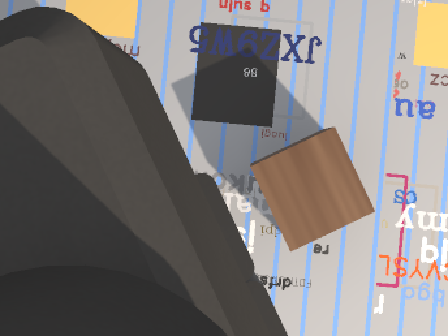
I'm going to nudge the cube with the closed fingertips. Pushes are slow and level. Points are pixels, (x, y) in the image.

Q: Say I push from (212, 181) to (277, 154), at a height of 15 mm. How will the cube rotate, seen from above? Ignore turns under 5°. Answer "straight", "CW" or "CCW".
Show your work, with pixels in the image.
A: In the image, it goes mostly right.
The center of mass is at (308, 185).
The push's line passes above the center of mass.
Pushing right, above the center of mass, turns it clockwise.
Answer: CW
